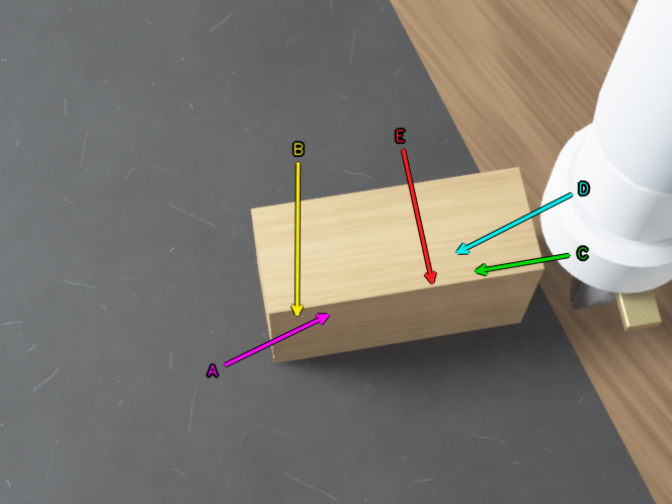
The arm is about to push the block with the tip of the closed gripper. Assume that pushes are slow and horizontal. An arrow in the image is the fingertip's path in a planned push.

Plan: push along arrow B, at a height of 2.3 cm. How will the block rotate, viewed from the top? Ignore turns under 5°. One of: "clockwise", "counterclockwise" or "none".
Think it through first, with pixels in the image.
The push goes from (298, 163) to (297, 314).
In the image, it goes mostly down.
The center of mass is at (392, 268). Projected to the push's height, it's at (391, 278).
The push's line passes left of the center of mass.
Pushing down, left of the center of mass, turns it counterclockwise.
Answer: counterclockwise
